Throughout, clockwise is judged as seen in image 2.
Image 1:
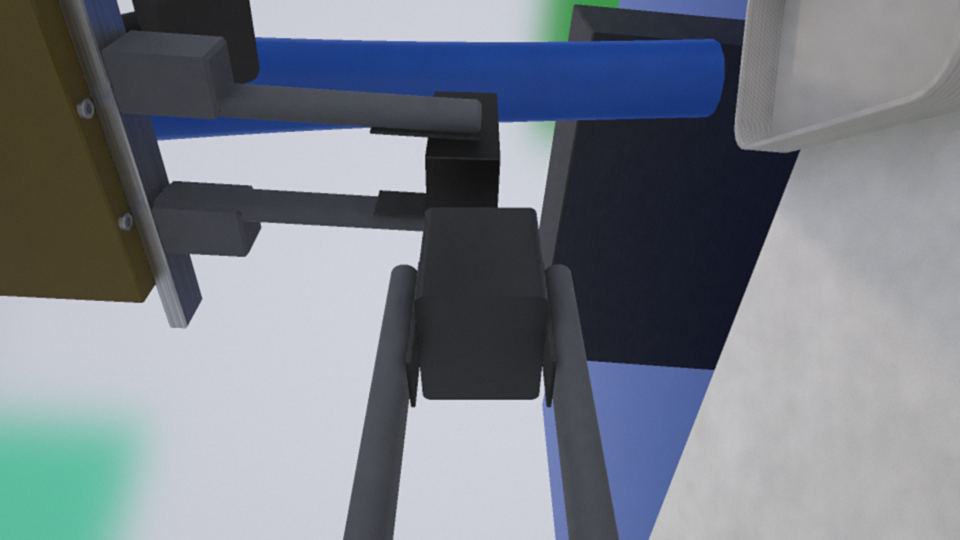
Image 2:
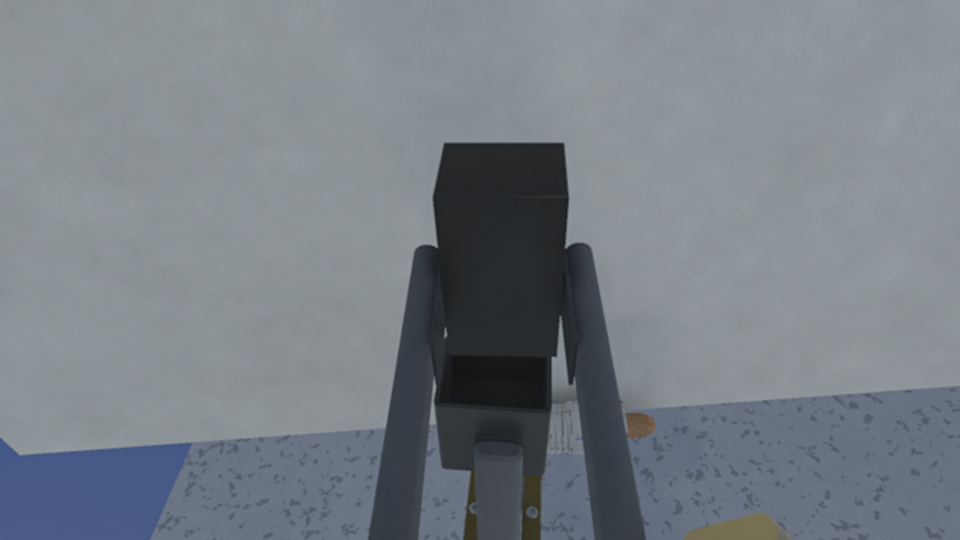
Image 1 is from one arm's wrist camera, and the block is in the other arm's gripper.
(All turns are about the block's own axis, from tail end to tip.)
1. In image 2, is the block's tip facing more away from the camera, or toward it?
Away
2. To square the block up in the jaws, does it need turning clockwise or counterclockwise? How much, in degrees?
Counterclockwise, 2.3°
